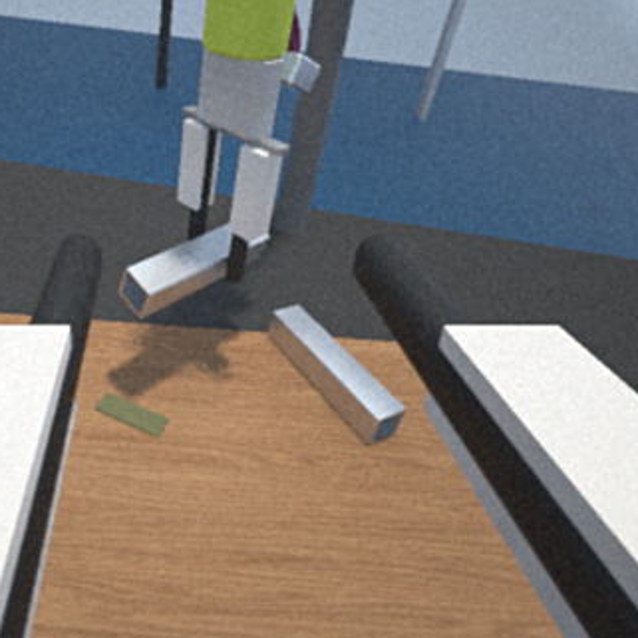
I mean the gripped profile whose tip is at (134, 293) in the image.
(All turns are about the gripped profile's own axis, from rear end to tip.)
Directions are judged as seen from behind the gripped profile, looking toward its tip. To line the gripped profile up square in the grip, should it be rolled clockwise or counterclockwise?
clockwise
